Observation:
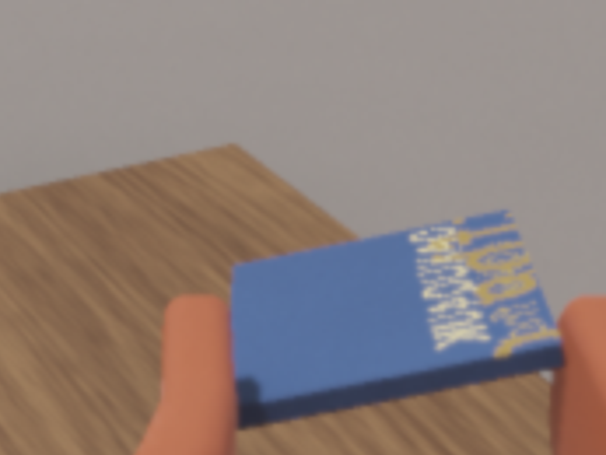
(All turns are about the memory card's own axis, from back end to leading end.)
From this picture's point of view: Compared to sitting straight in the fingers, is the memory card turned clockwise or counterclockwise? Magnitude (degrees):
Counterclockwise, 13°
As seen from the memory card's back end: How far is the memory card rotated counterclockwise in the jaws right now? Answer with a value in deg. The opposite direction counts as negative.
13
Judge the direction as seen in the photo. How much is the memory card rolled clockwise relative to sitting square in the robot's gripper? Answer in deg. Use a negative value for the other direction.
-13
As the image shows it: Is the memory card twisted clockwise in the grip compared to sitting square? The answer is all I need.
No
